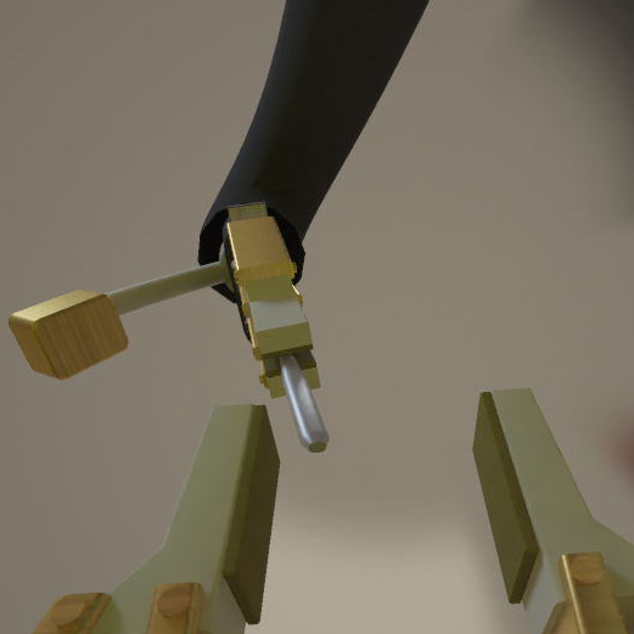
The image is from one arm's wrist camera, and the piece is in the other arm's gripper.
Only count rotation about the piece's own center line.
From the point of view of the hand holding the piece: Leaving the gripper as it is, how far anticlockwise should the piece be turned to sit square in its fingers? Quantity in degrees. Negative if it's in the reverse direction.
-14
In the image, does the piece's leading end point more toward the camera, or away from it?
Toward
